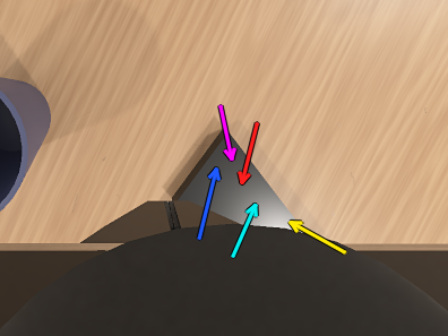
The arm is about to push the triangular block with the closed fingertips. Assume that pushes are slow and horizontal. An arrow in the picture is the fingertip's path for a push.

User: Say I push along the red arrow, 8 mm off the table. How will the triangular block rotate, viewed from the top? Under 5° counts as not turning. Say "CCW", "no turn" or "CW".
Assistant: CCW
